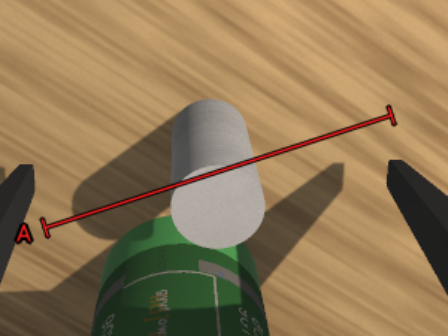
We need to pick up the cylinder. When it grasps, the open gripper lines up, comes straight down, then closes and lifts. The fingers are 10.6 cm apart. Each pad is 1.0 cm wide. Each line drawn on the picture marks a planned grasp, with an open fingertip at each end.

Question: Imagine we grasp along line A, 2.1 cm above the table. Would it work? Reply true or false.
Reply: true
